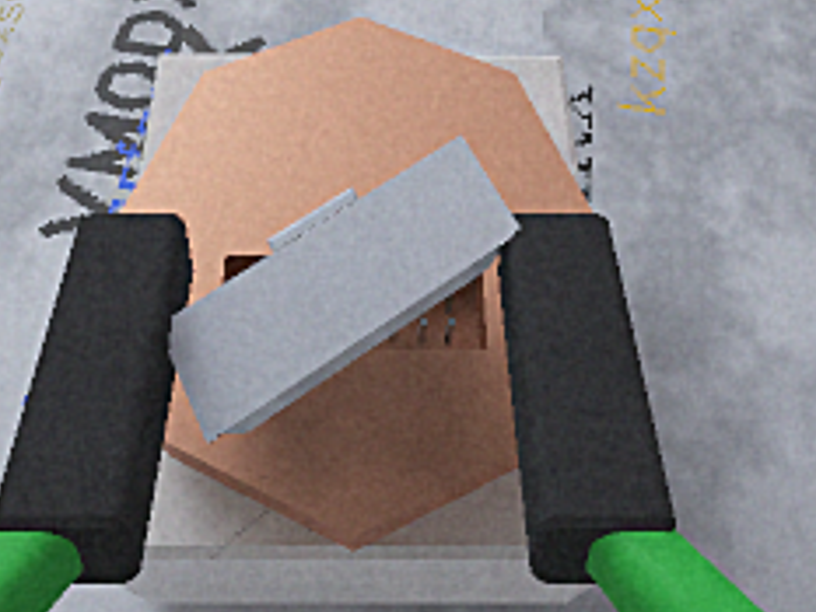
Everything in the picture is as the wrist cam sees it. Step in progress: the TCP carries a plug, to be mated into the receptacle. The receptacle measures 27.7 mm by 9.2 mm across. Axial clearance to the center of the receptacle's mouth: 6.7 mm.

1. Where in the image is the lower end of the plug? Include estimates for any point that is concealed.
(350, 305)
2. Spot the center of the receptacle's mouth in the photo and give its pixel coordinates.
(352, 301)
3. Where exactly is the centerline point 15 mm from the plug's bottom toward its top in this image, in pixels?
(346, 286)
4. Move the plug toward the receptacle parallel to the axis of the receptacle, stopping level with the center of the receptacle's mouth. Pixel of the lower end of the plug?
(351, 325)
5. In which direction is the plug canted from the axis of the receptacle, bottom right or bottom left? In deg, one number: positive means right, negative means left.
1
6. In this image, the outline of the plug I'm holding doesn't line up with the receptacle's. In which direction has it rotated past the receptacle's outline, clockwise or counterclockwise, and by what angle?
Counterclockwise, 31°.
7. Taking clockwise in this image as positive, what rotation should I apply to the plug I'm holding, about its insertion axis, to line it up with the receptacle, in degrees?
+31°
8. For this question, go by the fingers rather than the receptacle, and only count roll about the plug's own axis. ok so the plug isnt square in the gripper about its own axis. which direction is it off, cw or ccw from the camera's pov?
ccw
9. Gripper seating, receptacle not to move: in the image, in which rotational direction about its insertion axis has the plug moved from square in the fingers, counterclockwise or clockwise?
Counterclockwise
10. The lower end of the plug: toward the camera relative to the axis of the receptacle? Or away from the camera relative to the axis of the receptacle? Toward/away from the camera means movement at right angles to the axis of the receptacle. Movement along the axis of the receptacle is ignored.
Toward
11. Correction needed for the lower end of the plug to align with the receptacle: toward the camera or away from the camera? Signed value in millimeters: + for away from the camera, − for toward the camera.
2.4
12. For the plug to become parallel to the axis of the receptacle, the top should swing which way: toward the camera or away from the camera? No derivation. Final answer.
Away
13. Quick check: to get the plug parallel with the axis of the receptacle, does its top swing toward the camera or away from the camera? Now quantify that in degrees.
11 deg away
